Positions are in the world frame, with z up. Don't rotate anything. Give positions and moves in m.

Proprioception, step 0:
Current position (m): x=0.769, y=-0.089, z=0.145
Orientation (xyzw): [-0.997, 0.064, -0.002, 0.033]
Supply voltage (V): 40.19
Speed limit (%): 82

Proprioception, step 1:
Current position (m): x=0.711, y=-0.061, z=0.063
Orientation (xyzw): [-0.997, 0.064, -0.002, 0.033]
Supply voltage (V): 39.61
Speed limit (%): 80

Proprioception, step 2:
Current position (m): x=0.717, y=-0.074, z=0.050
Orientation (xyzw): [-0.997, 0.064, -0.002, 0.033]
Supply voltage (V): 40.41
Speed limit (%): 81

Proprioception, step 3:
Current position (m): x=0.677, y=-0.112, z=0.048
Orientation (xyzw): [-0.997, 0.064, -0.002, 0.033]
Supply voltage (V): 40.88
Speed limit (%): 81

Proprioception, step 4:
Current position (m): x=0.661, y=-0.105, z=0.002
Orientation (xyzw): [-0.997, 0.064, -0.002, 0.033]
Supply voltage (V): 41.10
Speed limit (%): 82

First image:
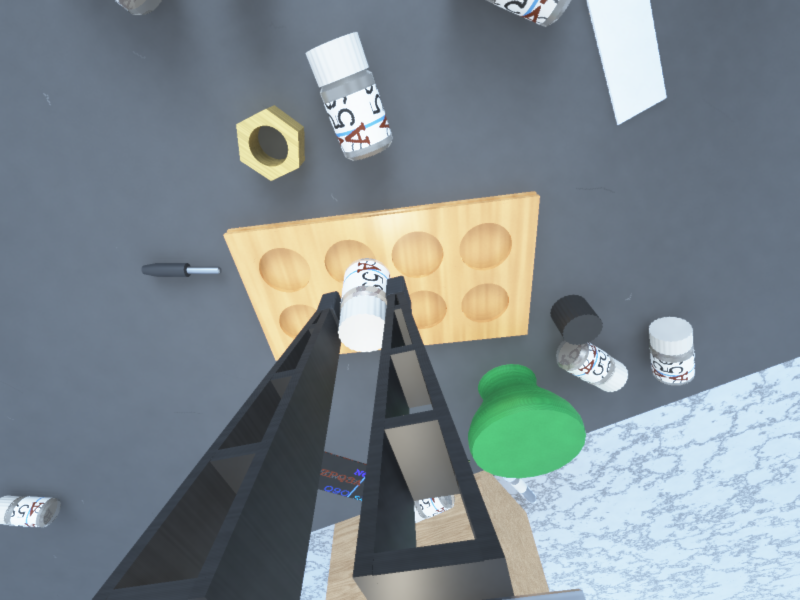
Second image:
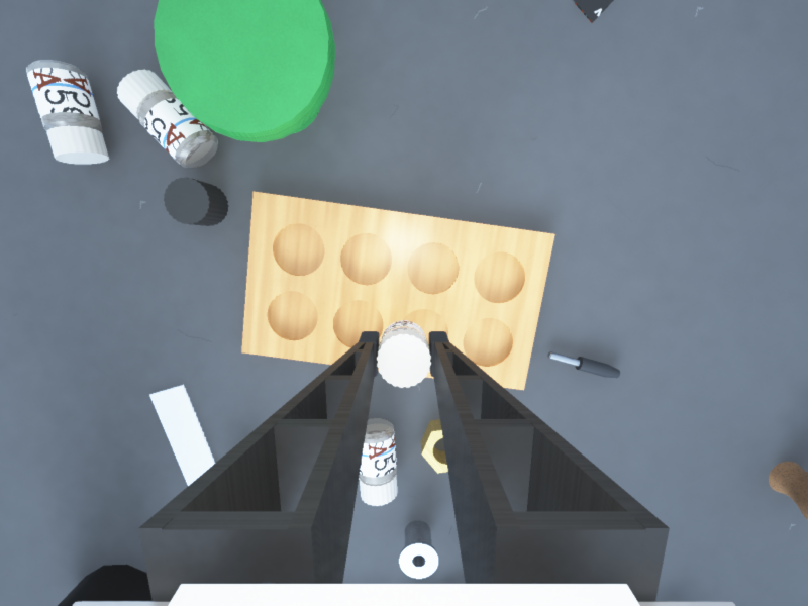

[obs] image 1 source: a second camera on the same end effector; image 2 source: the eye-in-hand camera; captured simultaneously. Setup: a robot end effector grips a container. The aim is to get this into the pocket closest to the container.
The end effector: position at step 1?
x=0.711, y=-0.061, z=0.063
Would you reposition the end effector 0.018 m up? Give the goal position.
x=0.661, y=-0.105, z=0.020
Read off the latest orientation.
[-0.997, 0.064, -0.002, 0.033]
